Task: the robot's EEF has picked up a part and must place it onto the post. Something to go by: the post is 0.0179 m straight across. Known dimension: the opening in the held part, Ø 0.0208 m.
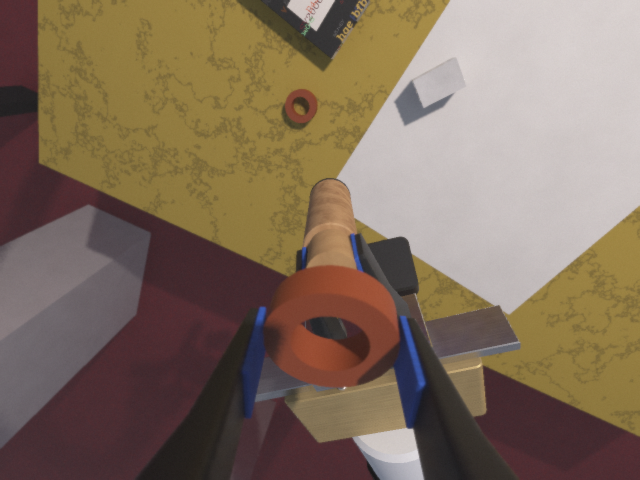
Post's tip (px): (331, 274)
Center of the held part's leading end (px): (332, 314)
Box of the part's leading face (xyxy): [271, 264, 396, 355]
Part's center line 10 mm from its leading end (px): (330, 341)
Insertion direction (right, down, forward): [0.03, -0.42, 0.91]
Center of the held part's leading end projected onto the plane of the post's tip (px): (332, 273)
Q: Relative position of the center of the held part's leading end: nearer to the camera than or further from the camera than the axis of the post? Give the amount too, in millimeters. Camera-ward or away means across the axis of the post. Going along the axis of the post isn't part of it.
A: 0.5 mm nearer
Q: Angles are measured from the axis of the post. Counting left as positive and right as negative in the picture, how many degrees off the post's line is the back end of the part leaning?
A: 5°
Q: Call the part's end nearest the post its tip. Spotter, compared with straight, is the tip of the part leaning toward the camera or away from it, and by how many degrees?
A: Toward the camera, 8°
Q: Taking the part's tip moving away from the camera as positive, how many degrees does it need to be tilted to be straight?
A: 8°
